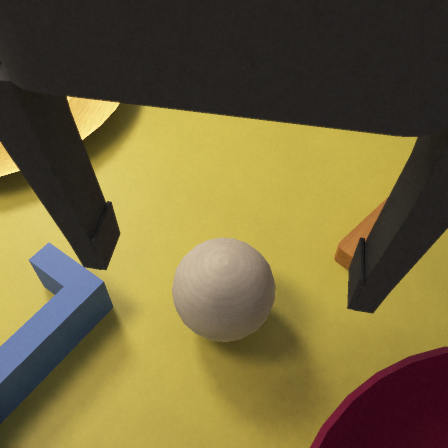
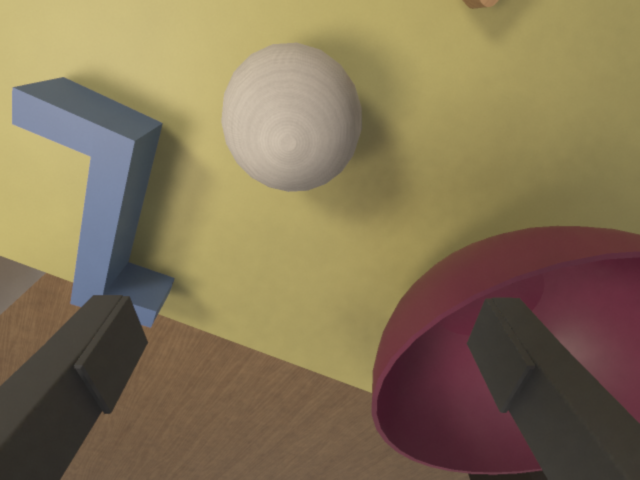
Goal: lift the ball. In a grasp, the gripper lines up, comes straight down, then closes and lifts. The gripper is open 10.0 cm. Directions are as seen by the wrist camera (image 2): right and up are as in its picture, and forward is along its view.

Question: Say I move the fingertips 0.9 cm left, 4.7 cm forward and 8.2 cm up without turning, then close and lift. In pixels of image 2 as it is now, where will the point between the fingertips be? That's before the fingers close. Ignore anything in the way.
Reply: [293, 109]

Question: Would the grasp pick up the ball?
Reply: Yes.

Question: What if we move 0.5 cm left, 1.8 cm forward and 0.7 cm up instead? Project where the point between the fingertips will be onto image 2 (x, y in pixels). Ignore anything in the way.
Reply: [297, 288]

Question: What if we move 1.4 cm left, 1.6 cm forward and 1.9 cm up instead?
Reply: [271, 256]

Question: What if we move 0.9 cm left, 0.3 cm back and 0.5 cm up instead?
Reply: [277, 307]

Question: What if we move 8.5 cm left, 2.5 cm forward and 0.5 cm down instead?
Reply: [85, 317]
